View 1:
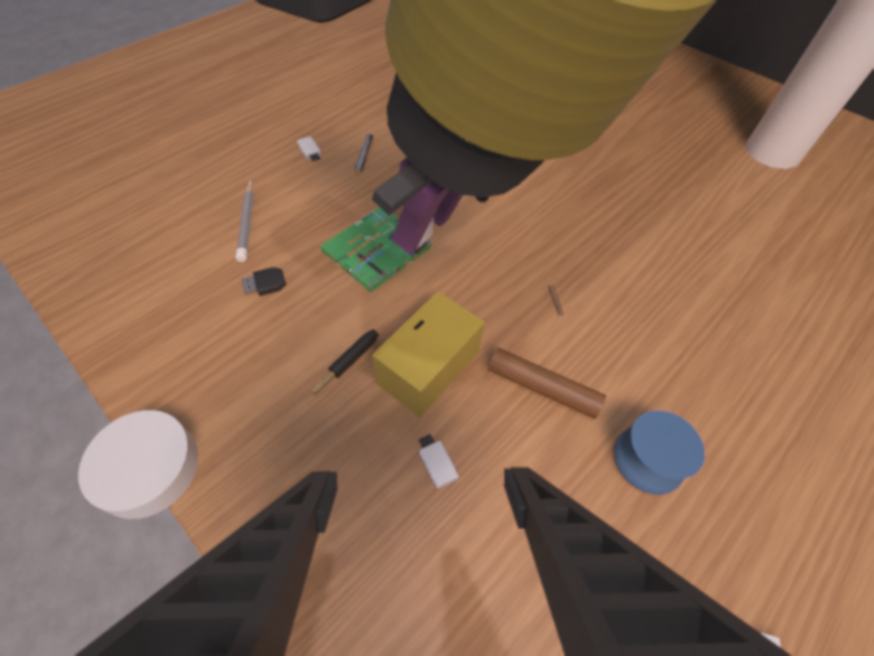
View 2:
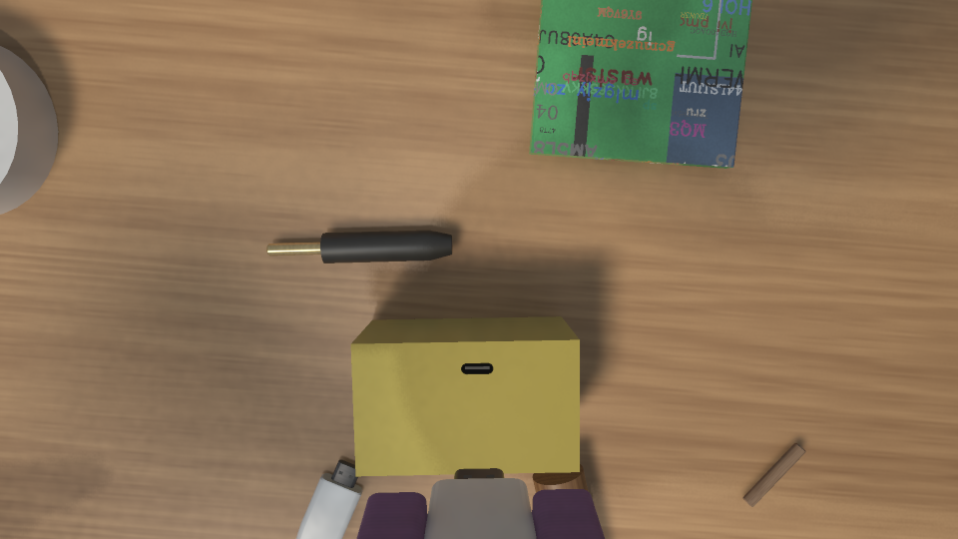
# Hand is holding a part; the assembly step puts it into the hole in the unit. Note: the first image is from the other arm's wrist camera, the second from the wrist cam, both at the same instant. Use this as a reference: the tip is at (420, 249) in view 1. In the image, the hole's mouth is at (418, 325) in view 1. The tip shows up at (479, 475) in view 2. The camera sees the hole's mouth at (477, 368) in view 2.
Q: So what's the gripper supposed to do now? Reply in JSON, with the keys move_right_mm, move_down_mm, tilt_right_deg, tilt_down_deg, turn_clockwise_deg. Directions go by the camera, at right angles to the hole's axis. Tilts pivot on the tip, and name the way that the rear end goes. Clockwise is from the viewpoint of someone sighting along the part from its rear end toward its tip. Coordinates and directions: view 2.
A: {"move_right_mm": 0.0, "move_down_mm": -0.1, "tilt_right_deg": 0, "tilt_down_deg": 0, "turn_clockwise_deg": 0}
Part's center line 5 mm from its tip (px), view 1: (420, 242)
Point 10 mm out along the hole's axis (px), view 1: (419, 315)
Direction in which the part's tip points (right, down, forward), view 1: [-0.01, 0.56, 0.83]
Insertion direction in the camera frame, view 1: [-0.01, 0.56, 0.83]
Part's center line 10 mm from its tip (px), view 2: (479, 503)
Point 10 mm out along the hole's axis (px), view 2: (477, 378)
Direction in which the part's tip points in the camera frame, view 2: [-0.01, -0.10, 0.99]
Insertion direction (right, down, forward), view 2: [-0.01, -0.10, 0.99]
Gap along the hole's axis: 68.0 mm
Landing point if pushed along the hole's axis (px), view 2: (477, 369)
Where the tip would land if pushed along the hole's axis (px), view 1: (419, 325)
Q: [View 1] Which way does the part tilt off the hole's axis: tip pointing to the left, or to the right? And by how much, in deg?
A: 0 deg
